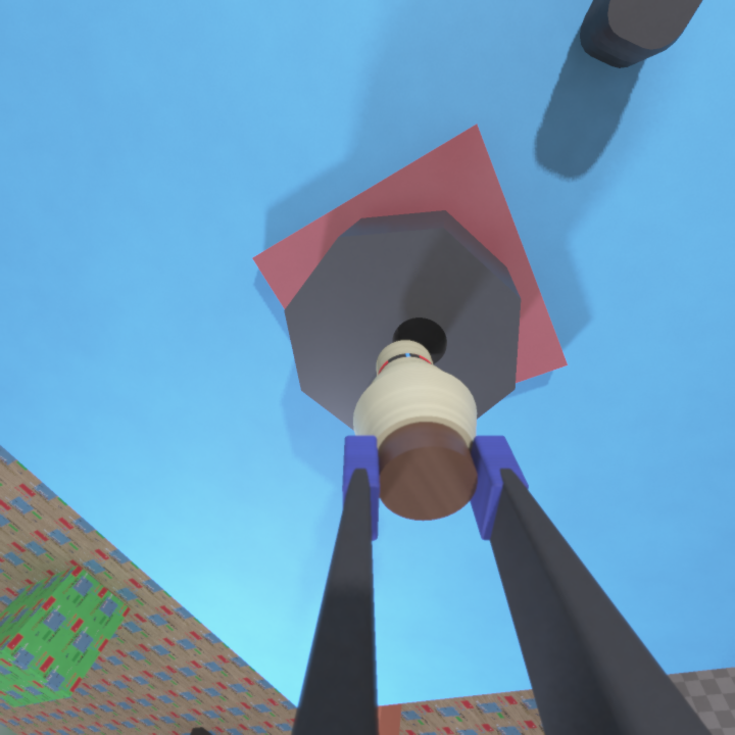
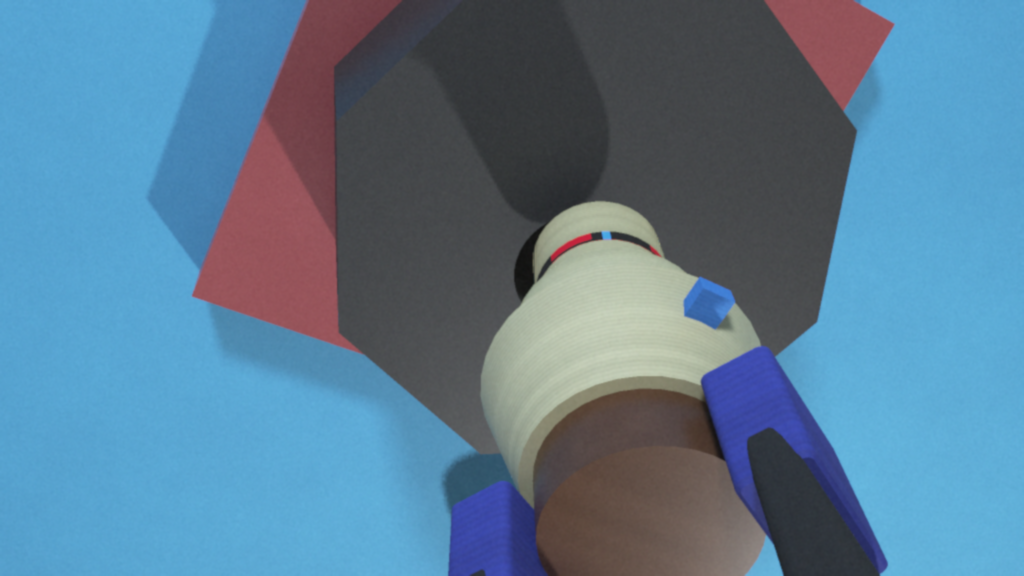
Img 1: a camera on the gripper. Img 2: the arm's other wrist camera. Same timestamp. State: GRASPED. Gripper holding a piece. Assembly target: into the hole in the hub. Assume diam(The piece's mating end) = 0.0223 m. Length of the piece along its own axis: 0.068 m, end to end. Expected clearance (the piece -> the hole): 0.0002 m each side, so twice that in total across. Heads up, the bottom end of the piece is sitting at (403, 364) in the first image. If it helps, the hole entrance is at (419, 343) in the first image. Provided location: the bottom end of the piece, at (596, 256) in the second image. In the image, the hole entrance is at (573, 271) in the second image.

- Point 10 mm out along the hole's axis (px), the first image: (417, 353)
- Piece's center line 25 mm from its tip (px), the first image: (410, 397)
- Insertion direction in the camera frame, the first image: [0.18, -0.48, 0.86]
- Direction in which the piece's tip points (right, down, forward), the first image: [-0.01, -0.49, 0.87]
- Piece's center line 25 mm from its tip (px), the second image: (611, 334)
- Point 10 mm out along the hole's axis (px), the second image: (586, 293)
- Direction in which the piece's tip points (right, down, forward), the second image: [-0.01, -0.49, 0.87]
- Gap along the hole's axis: 10.5 mm
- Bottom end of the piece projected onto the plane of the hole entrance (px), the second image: (581, 235)
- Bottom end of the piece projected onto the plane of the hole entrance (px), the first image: (406, 353)
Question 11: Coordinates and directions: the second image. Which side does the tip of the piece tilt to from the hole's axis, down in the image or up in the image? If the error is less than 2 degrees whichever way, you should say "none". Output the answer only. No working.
Up
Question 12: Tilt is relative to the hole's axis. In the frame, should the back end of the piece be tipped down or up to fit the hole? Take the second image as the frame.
up
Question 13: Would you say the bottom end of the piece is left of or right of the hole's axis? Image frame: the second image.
Right
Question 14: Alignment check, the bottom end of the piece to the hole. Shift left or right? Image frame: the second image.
Left
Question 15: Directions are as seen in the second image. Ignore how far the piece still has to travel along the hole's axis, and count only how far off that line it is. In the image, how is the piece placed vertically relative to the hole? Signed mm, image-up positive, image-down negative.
+7.2 mm
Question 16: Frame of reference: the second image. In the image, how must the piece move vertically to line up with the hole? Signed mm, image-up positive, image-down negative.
-7.2 mm
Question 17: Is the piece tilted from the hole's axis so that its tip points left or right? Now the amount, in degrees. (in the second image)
9 degrees right
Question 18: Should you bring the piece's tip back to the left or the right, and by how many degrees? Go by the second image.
The left, 9°
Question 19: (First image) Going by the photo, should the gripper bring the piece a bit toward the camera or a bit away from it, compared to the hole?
A bit toward the camera, 5.6 mm.
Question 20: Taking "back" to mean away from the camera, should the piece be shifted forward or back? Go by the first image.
forward
